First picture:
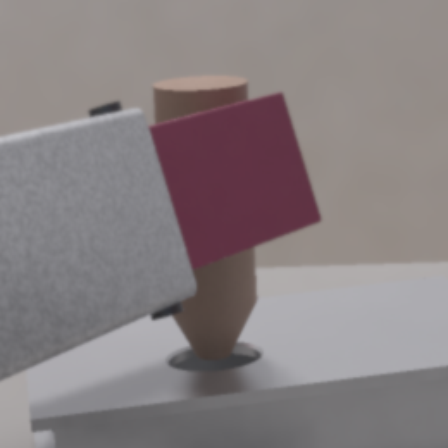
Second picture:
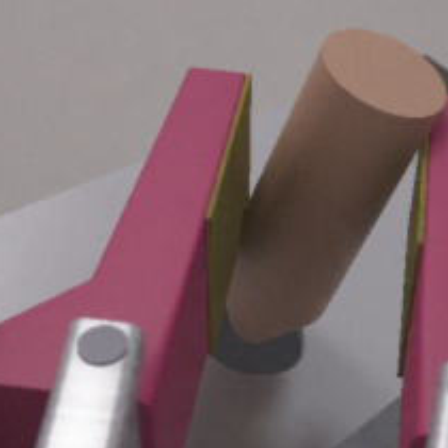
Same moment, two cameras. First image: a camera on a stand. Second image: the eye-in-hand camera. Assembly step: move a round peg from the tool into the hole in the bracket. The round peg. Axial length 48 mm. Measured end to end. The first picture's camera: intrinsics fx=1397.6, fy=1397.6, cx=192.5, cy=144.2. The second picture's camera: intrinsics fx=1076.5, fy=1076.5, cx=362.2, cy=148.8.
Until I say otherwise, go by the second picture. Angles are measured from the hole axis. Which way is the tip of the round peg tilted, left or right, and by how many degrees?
Left, 3.1 degrees

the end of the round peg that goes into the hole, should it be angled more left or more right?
right

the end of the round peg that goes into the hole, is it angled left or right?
left
